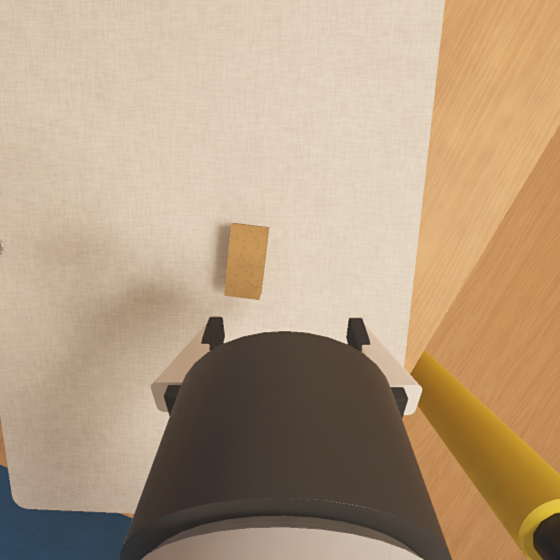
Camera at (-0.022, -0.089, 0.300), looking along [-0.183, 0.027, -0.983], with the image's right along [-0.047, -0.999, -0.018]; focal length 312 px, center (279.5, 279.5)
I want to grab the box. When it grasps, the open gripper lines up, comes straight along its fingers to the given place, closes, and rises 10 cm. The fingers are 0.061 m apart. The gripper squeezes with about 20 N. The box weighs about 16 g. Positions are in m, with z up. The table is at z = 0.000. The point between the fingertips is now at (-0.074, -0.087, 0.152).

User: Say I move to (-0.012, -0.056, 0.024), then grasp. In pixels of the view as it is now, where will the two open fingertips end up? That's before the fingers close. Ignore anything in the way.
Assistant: (212, 211) and (282, 211)

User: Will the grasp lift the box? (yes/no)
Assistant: no
